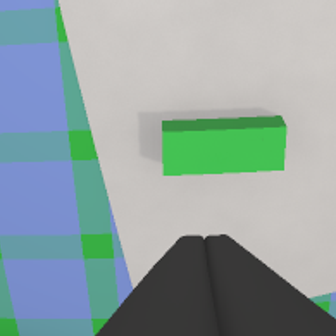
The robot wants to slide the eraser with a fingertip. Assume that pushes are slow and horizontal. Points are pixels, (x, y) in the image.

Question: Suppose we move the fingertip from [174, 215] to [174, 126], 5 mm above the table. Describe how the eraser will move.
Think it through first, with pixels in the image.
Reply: In the image, it goes mostly up.
The center of mass is at [223, 145].
The push's line passes left of the center of mass.
Pushing up, left of the center of mass, turns it clockwise.
Answer: It slides, and turns clockwise by about 40° (seen from above).
